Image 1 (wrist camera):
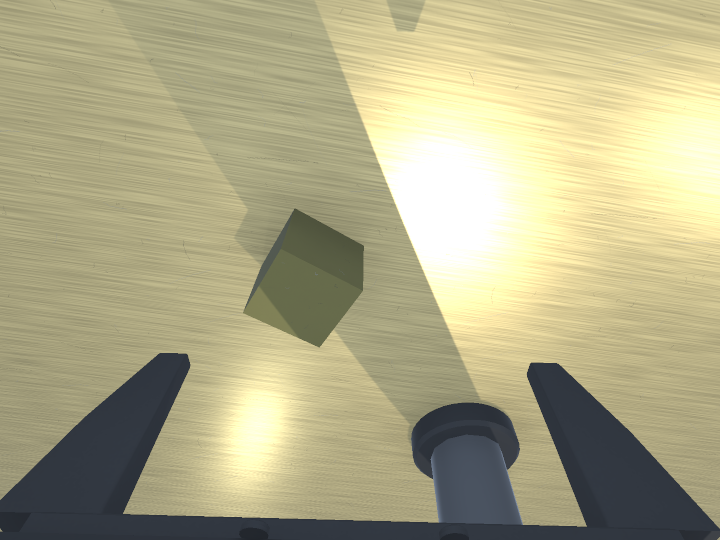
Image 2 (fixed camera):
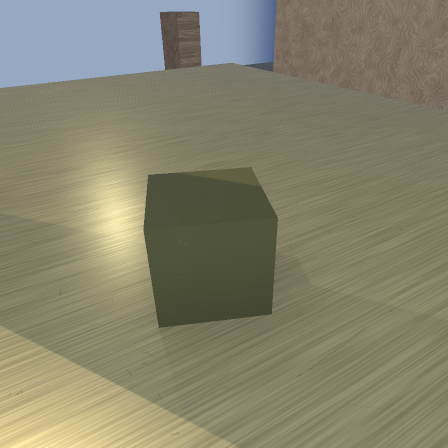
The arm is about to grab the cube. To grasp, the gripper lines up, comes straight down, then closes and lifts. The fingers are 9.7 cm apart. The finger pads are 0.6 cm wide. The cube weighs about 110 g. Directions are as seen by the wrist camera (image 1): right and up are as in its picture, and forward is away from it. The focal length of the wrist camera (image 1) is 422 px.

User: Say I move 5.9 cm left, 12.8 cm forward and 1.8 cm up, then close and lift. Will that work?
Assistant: No.

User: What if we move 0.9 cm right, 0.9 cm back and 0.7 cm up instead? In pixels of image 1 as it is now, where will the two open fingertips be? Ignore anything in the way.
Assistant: (207, 340) and (574, 350)

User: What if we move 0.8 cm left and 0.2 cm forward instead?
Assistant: (162, 358) and (497, 367)

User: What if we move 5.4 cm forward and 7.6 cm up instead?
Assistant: (241, 149) and (476, 155)

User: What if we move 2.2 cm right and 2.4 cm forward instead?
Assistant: (281, 345) and (565, 352)
